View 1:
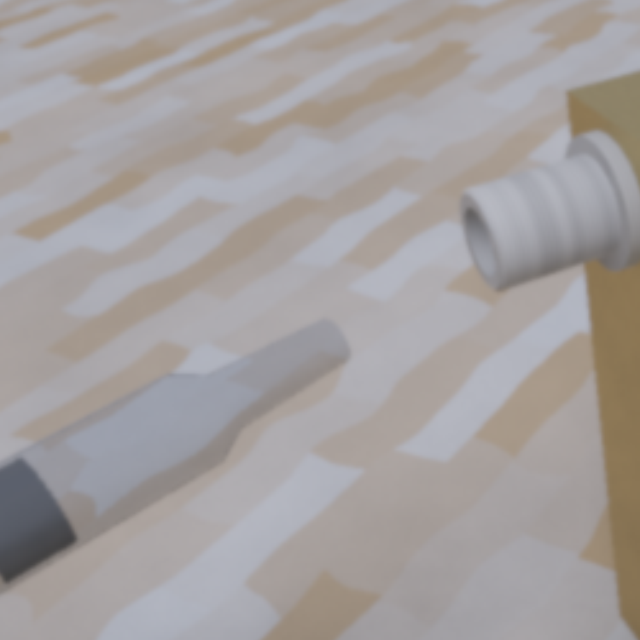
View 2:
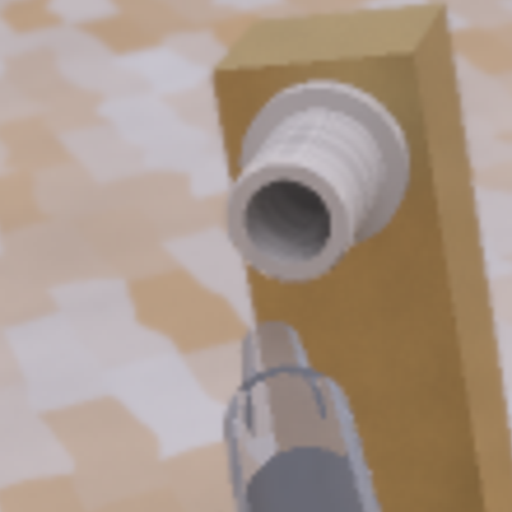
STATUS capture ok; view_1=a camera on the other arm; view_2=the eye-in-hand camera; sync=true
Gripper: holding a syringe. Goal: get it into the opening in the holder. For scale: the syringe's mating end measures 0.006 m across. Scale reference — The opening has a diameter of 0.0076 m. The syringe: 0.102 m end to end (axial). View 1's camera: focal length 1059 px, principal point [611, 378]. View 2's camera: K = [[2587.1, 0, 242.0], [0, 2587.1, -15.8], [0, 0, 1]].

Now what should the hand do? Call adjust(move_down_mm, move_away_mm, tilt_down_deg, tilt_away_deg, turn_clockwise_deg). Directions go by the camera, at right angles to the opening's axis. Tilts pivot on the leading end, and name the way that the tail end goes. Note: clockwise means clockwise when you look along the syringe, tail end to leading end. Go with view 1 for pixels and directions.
adjust(-4.8, -0.7, -10, 16, 0)
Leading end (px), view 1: [335, 339]
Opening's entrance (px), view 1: [479, 242]
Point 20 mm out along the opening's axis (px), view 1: [292, 302]
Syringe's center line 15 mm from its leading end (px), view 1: [201, 414]
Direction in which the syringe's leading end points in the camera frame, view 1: [0.68, -0.48, 0.55]
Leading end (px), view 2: [271, 349]
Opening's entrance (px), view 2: [287, 222]
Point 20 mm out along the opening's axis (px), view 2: [229, 311]
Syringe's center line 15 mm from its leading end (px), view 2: [287, 422]
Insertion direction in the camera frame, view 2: [0.24, -0.26, 0.93]
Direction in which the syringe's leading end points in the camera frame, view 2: [-0.07, -0.22, 0.97]
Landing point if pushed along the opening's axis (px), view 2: [318, 269]
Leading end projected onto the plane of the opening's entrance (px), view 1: [493, 286]
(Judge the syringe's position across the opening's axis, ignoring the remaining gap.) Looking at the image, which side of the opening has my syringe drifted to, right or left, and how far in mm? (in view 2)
Right, 2.7 mm
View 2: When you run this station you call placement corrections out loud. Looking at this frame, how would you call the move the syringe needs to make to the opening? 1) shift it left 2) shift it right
1
